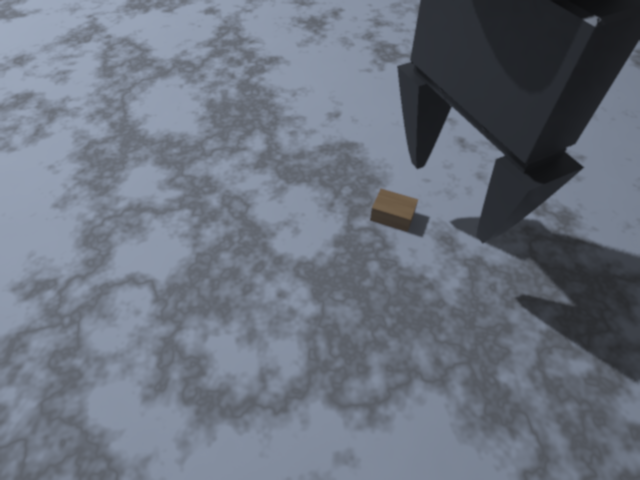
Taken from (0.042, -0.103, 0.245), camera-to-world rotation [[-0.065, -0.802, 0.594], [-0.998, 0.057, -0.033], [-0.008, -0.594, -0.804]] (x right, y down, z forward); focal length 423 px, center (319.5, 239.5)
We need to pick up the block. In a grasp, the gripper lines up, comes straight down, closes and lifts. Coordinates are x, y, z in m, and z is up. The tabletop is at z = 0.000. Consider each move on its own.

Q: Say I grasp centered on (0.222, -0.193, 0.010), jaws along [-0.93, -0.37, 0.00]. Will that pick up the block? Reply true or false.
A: false

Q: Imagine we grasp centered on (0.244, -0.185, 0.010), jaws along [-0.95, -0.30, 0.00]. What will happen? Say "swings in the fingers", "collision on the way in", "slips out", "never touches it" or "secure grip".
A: slips out

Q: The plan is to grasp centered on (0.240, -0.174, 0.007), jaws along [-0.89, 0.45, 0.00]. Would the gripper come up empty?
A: No

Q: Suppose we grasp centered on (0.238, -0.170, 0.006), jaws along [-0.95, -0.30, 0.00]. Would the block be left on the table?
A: No.

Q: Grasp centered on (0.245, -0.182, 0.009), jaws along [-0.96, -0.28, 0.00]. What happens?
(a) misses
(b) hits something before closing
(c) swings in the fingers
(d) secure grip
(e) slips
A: e

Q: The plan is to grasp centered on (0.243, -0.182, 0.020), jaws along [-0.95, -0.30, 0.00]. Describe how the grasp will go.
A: The fingers miss it, and close on air.

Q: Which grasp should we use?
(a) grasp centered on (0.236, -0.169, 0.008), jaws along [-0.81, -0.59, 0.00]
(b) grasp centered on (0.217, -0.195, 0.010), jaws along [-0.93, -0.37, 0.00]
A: (a)

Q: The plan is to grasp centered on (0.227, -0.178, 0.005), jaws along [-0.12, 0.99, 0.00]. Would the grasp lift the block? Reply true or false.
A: false

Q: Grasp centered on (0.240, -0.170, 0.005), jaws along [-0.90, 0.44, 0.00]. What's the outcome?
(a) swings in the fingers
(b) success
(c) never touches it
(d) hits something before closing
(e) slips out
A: b

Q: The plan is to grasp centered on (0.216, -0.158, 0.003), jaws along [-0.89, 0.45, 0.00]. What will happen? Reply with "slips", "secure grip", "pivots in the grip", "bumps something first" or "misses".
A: bumps something first

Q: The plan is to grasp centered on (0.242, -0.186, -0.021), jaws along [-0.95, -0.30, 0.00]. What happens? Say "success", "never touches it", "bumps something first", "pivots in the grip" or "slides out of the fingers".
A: bumps something first
